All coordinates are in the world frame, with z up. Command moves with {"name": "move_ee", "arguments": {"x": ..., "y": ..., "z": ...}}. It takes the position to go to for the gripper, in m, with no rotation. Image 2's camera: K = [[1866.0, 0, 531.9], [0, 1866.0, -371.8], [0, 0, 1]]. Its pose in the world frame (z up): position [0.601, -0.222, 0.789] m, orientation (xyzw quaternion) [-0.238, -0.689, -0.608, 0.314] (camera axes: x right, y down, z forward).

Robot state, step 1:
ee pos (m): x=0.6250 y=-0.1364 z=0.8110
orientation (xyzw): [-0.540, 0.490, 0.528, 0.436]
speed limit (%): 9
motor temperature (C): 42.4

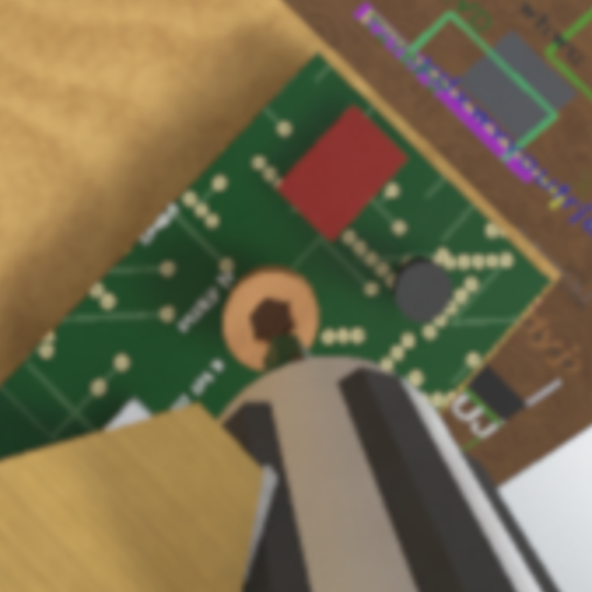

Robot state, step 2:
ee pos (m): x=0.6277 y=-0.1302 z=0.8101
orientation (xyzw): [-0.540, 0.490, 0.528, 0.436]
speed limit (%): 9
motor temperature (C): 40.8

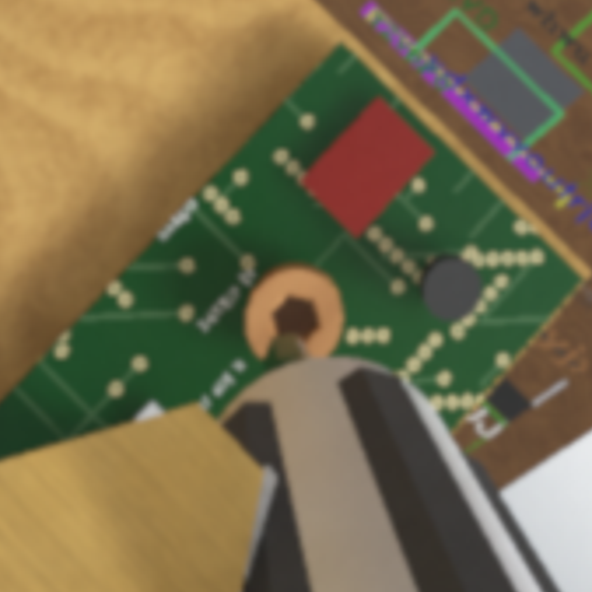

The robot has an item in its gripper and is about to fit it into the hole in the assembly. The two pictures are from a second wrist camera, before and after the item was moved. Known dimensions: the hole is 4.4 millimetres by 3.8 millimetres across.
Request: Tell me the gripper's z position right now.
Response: 0.8101
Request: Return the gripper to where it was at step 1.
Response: {"name": "move_ee", "arguments": {"x": 0.6250, "y": -0.1364, "z": 0.8110}}
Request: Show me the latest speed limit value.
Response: 9%
